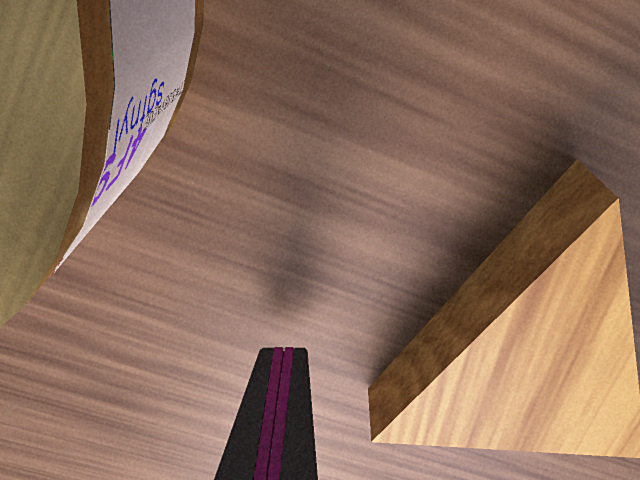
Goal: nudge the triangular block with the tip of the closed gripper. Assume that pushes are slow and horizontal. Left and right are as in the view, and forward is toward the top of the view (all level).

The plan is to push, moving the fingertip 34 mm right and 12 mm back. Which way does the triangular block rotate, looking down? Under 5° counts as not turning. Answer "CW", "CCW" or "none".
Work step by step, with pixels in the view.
The push goes from (284, 355) to (460, 401).
In the view, it goes mostly right.
The center of mass is at (524, 358). Projected to the push's height, it's at (522, 353).
The push's line passes below the center of mass.
Pushing right, below the center of mass, turns it counterclockwise.
Answer: CCW
